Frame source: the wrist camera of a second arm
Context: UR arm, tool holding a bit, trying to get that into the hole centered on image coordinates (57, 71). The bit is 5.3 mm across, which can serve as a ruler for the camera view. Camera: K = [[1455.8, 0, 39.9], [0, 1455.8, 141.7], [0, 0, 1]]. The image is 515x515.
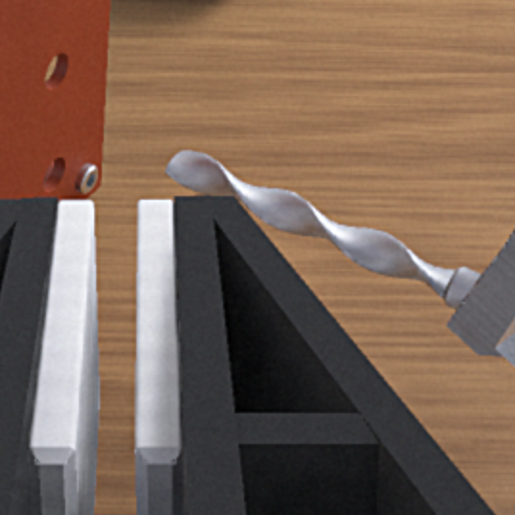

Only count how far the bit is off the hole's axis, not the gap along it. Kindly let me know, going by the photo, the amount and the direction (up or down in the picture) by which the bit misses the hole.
Down, 4.9 mm
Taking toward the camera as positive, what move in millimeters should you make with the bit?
5.1 mm
